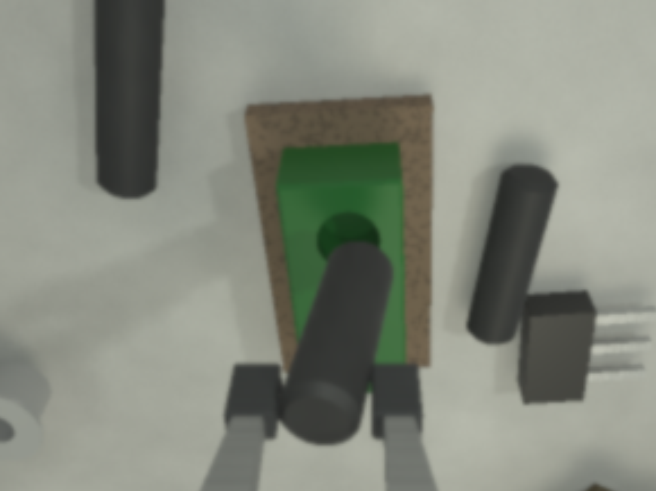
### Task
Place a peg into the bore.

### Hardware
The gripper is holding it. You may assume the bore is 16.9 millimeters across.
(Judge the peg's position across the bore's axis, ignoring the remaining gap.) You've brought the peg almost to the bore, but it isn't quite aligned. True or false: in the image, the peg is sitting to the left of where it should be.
False
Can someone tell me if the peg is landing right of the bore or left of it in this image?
It's landing right of it.
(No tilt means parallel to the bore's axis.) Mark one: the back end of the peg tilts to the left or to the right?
left
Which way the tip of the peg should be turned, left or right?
It should be turned to the left.
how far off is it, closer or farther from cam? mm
closer, 2.0 mm
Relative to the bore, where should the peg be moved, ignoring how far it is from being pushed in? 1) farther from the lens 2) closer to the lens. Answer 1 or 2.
1
